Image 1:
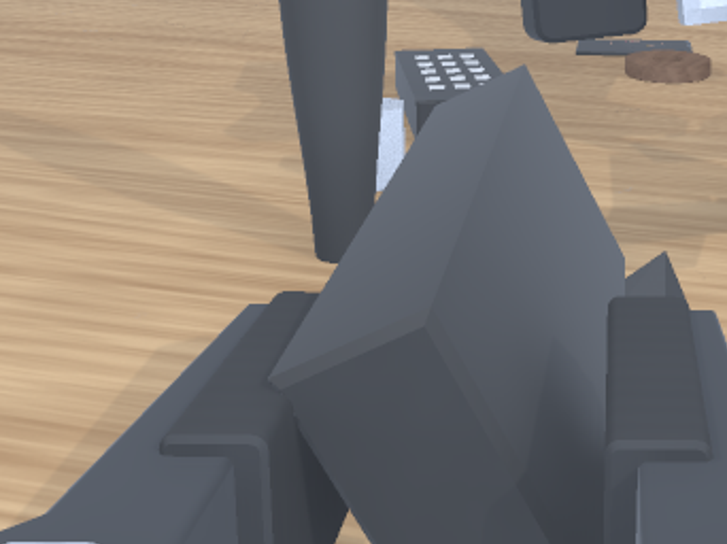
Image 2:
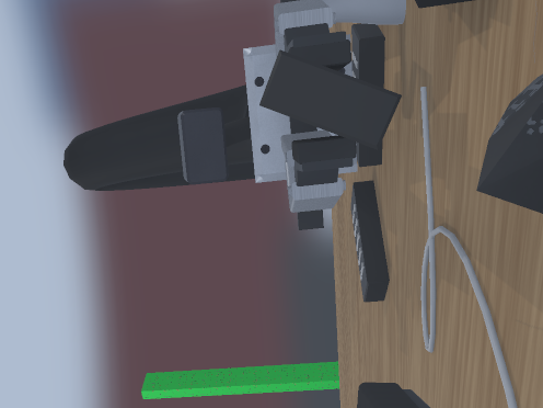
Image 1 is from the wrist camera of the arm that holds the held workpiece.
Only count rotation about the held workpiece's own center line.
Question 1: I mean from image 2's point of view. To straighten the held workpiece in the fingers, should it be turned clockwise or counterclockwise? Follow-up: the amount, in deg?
27° counterclockwise
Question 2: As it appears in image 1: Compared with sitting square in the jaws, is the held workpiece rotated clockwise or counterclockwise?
counterclockwise
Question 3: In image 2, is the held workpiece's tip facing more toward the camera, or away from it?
toward
